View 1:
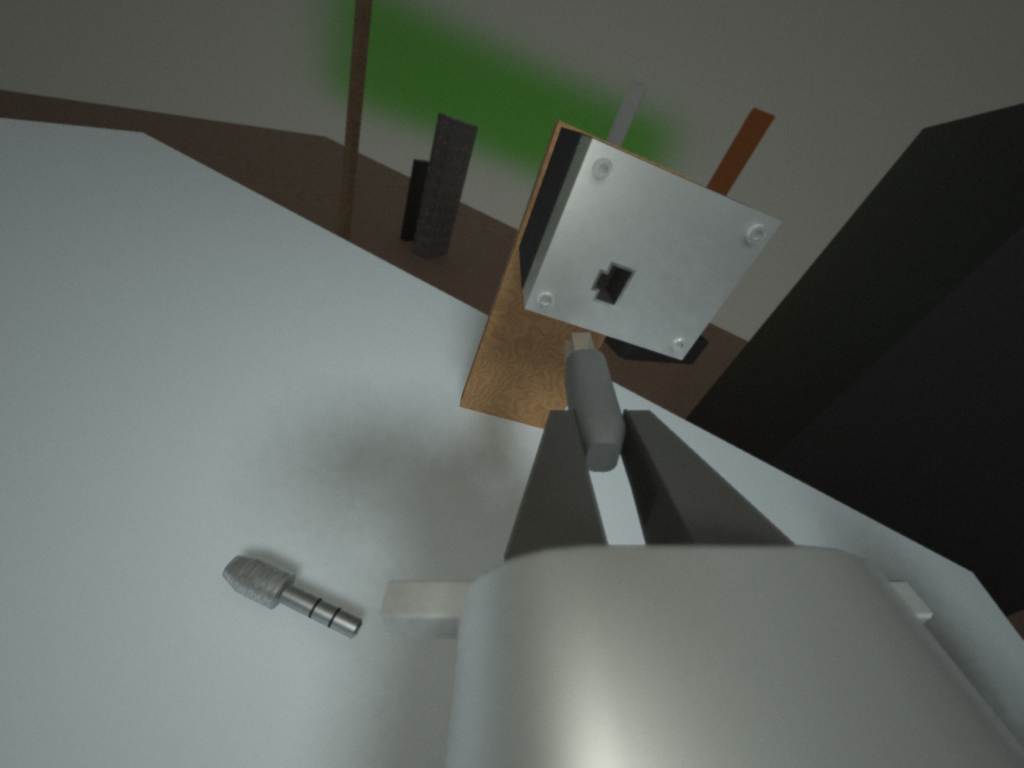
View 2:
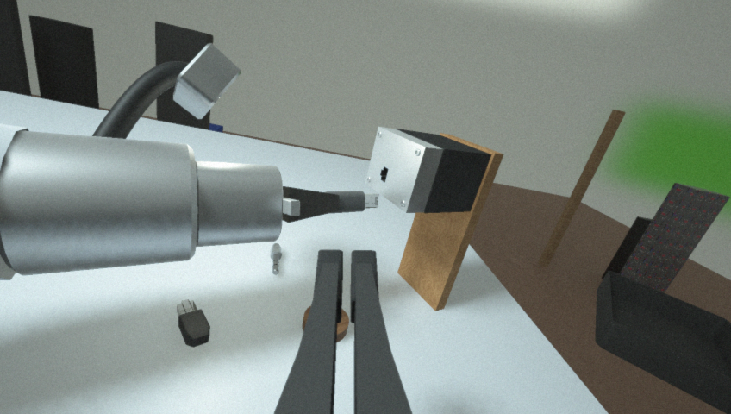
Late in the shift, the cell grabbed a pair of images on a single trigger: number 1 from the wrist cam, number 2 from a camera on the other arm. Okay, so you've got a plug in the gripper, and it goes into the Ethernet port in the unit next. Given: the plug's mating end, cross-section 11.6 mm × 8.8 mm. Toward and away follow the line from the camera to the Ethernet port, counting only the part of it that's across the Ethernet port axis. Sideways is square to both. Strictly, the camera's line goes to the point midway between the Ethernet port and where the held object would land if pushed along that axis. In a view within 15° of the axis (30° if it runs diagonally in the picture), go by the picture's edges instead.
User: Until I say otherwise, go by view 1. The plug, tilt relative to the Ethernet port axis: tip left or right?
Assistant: right
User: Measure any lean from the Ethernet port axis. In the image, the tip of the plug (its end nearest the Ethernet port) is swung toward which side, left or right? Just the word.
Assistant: right
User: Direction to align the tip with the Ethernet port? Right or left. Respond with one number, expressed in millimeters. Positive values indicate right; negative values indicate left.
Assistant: 18.3
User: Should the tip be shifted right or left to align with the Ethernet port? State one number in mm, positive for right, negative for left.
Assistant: 18.3
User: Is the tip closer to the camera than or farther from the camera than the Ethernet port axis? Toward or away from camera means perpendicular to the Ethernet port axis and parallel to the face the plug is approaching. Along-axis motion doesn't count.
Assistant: farther
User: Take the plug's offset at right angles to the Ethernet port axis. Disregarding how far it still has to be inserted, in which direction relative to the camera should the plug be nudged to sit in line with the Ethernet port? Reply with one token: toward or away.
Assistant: toward
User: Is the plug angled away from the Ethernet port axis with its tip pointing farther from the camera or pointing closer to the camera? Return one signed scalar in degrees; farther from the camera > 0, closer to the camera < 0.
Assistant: -1
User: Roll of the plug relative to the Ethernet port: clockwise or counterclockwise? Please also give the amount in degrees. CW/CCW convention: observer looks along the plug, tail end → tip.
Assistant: 19° counterclockwise
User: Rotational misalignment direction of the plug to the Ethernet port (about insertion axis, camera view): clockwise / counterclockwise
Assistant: counterclockwise
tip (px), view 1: (579, 346)
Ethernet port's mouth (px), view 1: (613, 285)
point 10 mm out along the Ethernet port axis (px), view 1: (620, 297)
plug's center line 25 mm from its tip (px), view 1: (588, 388)
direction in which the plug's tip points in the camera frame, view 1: [0.03, -0.61, 0.79]
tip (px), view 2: (376, 200)
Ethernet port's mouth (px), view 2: (384, 174)
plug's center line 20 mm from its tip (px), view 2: (356, 201)
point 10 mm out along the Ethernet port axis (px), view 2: (374, 174)
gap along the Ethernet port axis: 0.4 mm
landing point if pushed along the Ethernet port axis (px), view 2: (377, 200)
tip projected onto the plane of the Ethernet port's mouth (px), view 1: (578, 345)
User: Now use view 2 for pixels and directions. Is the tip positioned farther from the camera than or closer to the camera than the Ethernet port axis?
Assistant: farther
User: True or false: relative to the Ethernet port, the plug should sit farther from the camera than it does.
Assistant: False
